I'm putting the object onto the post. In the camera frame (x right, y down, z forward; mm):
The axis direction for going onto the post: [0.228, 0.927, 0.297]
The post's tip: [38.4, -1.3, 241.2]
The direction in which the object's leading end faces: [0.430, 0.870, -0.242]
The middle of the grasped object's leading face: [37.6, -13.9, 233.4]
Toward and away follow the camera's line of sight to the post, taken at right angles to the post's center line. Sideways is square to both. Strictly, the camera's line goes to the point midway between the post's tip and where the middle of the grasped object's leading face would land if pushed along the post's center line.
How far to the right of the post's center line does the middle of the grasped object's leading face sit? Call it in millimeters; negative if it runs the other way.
2.9
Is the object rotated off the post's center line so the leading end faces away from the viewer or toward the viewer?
toward
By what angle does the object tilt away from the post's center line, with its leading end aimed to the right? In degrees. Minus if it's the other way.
17
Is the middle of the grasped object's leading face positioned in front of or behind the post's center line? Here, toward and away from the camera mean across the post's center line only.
in front
